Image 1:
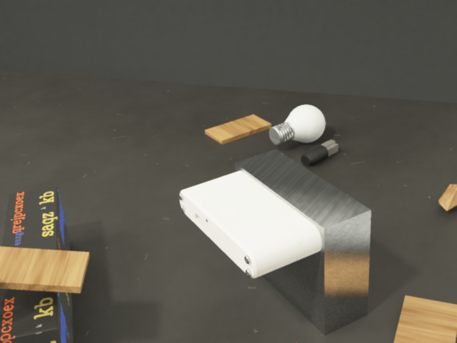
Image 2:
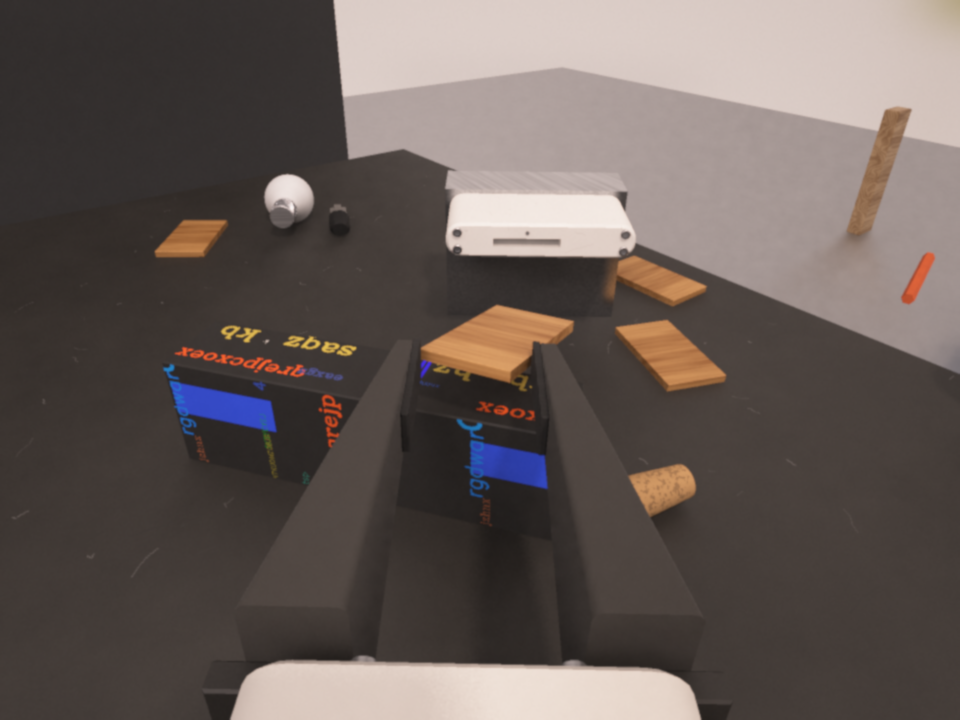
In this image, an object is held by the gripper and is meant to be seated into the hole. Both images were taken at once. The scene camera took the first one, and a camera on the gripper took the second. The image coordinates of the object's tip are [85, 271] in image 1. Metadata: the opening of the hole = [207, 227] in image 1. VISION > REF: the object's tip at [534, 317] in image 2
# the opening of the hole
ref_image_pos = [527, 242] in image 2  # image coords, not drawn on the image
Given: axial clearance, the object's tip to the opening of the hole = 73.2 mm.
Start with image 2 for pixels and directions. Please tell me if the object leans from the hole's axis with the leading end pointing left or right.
right
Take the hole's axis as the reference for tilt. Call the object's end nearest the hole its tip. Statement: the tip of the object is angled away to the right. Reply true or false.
true
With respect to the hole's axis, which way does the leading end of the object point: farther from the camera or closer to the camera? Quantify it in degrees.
farther, 16°
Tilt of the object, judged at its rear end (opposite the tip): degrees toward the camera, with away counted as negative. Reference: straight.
16°
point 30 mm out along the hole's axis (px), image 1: [160, 245]
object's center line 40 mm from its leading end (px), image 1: [7, 267]
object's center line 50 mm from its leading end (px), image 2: [475, 357]
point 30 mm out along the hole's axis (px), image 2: [530, 269]
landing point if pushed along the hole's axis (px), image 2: [524, 243]
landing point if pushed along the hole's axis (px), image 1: [207, 227]
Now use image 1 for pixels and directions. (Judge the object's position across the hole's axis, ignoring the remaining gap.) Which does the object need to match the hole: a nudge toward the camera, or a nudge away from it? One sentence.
It needs a nudge toward the camera.
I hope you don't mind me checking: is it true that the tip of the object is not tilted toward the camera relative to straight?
No
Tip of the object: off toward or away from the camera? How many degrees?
Toward, 16°
